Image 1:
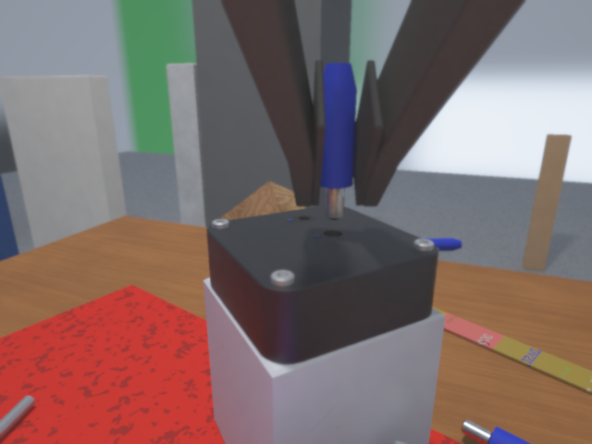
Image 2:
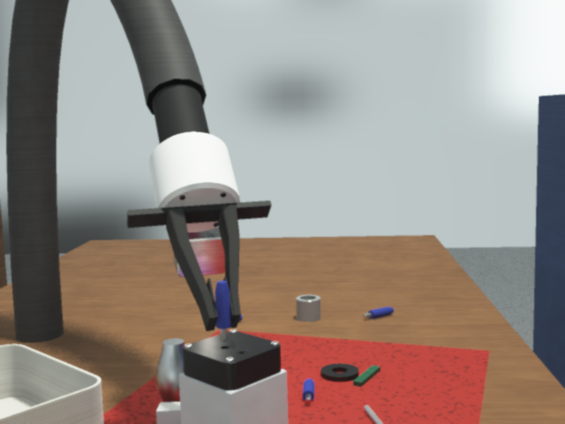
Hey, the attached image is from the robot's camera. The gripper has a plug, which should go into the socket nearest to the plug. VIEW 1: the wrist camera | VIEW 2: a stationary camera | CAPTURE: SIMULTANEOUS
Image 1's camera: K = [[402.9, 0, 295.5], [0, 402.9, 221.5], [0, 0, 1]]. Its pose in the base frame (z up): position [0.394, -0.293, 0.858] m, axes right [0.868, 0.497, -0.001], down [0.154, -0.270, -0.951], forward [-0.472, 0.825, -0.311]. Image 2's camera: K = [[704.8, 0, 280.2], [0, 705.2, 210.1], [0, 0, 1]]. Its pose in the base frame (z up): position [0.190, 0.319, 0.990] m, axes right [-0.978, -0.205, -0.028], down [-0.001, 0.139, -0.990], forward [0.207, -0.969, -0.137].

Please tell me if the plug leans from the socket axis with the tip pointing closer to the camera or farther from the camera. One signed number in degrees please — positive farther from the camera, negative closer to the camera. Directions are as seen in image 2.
0
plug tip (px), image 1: [333, 218]
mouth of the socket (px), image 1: [332, 233]
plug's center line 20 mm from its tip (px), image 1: [335, 155]
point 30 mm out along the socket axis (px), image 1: [335, 140]
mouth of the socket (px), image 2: [224, 347]
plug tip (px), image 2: [224, 340]
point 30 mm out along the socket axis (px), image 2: [223, 309]
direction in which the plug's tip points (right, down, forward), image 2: [0.03, 0.99, 0.14]
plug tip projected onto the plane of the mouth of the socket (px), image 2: [224, 347]
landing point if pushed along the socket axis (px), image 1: [333, 233]
